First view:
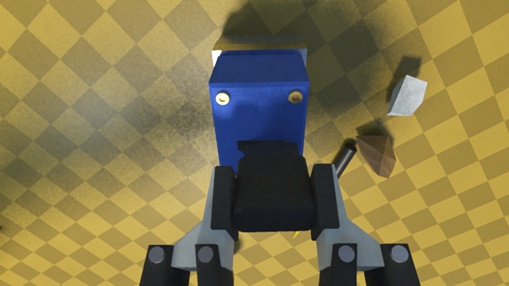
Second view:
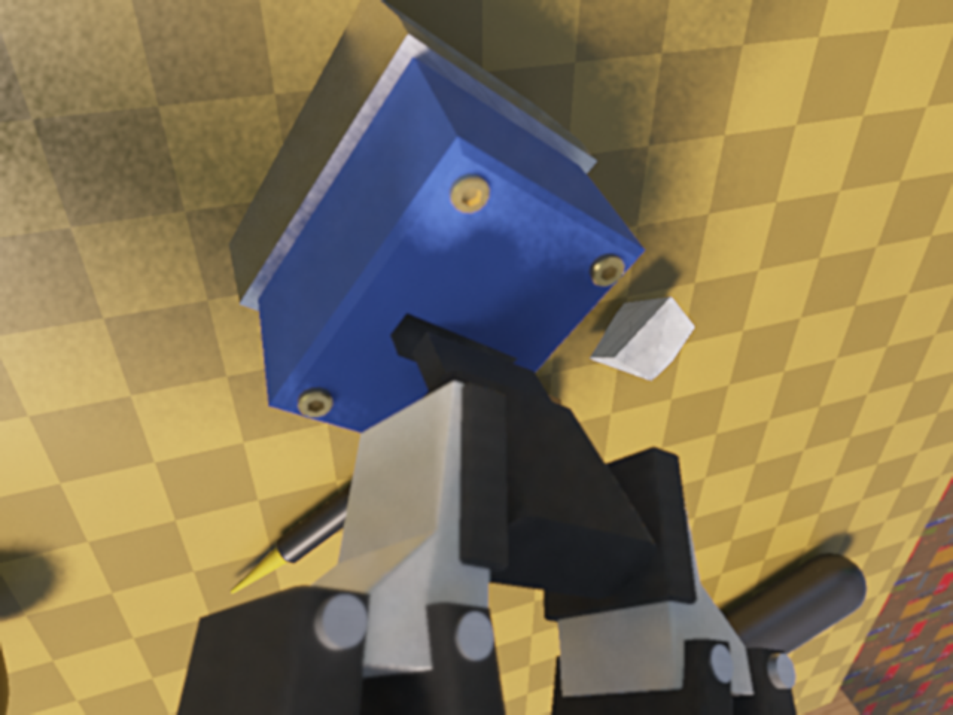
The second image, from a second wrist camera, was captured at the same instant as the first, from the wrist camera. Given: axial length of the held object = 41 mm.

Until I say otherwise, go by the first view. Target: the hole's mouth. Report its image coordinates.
(263, 147)
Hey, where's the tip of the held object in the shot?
(270, 150)
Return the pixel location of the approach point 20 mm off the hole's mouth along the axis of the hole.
(263, 178)
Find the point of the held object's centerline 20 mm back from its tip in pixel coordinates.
(272, 178)
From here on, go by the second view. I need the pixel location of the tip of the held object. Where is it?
(470, 368)
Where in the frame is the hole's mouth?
(451, 353)
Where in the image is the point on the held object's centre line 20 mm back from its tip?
(512, 449)
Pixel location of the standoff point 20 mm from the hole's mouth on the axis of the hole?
(483, 440)
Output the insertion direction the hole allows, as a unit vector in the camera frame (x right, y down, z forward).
[-0.27, -0.65, 0.71]
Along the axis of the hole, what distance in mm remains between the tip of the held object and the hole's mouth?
2 mm
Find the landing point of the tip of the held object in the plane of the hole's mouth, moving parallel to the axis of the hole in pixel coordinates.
(467, 360)
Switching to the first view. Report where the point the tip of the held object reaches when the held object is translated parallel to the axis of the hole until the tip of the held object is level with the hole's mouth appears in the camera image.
(270, 147)
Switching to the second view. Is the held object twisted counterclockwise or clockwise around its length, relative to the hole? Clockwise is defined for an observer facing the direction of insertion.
Counterclockwise
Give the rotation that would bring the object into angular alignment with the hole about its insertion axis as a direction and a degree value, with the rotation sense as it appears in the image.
clockwise 2 deg
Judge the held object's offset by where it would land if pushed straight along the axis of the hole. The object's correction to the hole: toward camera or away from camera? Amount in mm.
Toward camera, 3 mm.
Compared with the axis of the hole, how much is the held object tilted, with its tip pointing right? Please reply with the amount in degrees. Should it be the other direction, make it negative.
-4
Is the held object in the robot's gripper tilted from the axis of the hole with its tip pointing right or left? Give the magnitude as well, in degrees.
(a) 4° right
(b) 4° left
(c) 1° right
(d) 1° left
b
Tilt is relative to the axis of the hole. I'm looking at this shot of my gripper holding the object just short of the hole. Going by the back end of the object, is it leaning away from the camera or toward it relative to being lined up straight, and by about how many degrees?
Toward the camera, 2°
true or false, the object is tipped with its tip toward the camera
false
